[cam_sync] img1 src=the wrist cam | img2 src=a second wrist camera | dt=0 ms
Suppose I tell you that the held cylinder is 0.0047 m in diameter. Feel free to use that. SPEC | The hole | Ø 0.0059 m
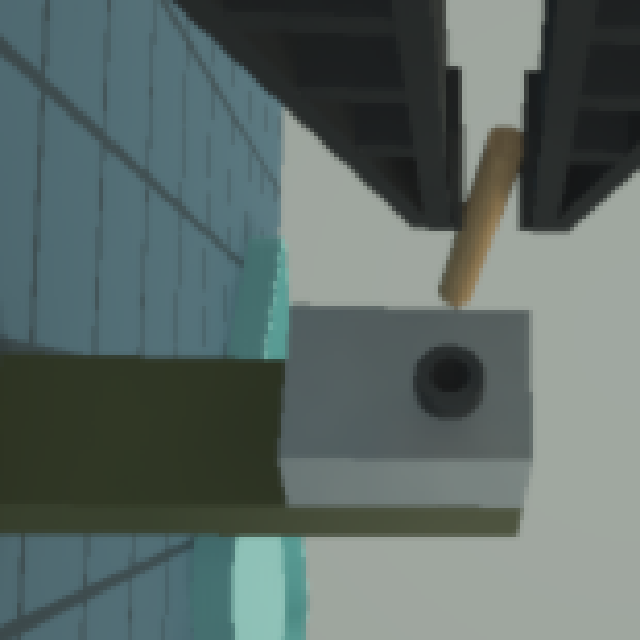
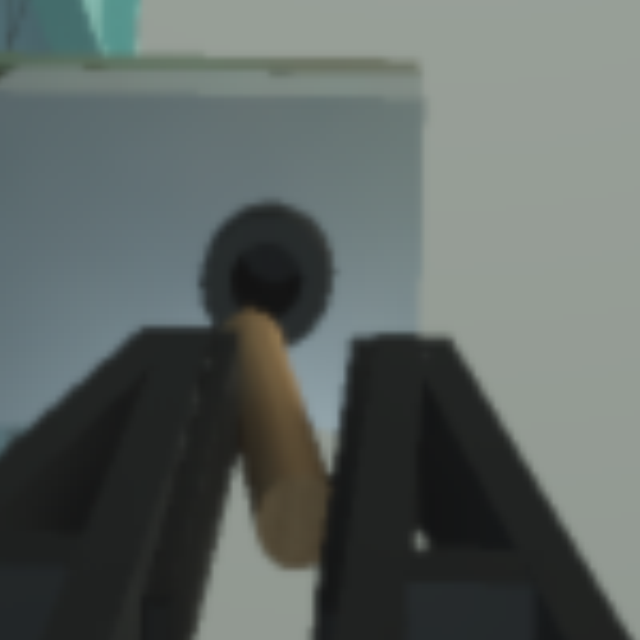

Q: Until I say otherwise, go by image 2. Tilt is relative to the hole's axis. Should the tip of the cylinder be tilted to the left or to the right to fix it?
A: The tip should be tilted to the right.
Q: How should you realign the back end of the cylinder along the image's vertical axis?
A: Tilt it up
